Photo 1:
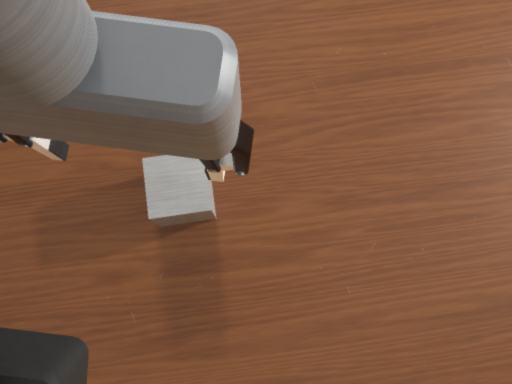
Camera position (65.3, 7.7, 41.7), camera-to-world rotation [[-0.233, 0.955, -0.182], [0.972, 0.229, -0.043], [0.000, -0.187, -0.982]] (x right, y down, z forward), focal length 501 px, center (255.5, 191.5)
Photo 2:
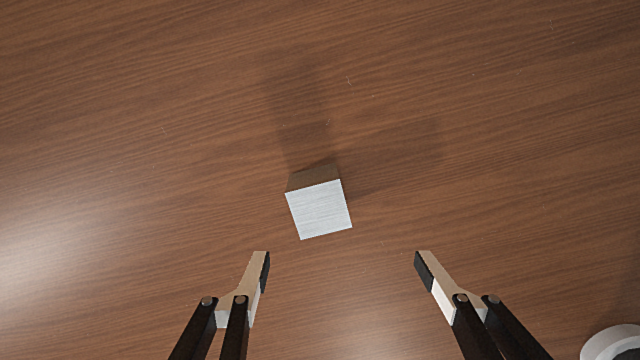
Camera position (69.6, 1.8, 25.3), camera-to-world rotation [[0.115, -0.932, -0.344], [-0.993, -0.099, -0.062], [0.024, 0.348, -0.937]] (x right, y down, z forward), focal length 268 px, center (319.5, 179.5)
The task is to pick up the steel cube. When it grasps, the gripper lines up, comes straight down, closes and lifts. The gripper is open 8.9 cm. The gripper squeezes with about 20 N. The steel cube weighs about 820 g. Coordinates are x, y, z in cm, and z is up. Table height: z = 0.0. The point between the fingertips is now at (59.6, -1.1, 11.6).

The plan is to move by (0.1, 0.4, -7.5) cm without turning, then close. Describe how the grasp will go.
It's held firmly, and lifts cleanly.

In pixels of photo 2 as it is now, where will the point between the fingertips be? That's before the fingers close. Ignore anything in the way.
(328, 203)

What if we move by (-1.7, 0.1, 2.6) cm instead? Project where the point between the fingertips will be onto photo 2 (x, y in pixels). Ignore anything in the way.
(341, 313)

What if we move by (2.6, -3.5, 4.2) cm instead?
(437, 273)

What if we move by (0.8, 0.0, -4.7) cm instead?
(337, 212)

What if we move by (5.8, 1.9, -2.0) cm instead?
(322, 155)
